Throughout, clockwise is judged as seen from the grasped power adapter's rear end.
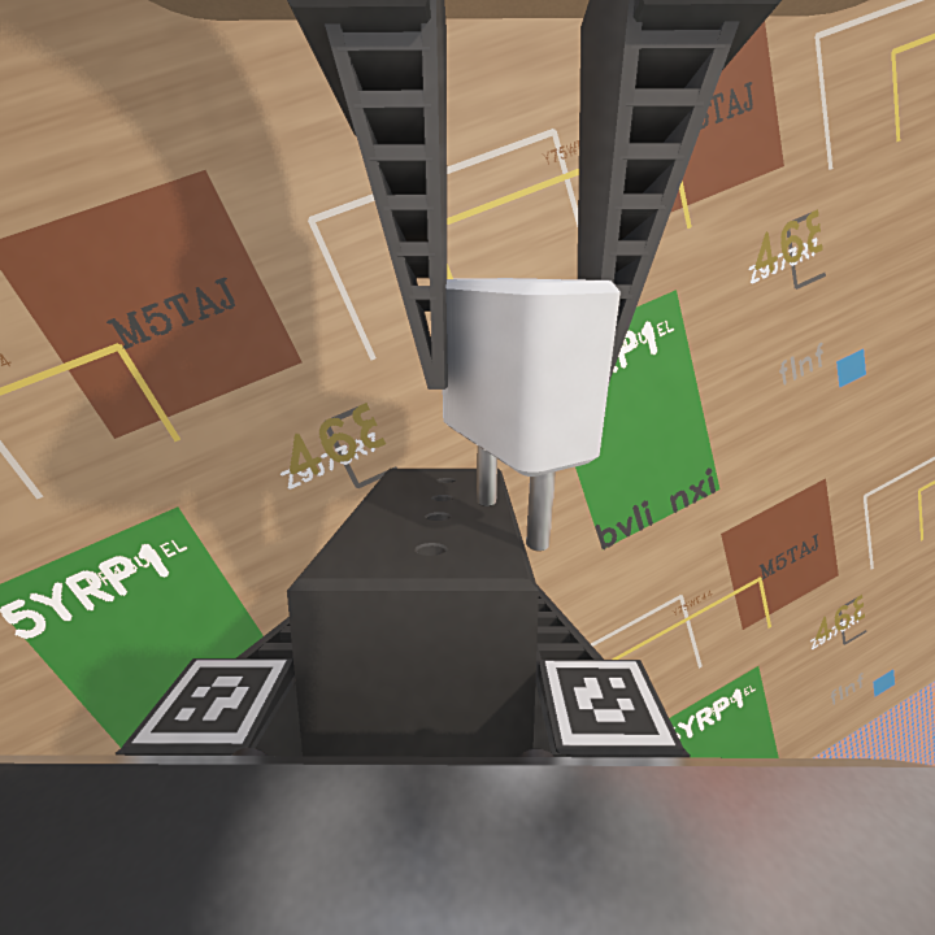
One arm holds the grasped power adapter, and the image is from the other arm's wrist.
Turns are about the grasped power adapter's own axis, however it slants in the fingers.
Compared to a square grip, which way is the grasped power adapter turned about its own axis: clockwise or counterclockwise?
counterclockwise

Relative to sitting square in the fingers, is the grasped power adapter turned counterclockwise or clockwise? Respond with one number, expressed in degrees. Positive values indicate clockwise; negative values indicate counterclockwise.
-28.3
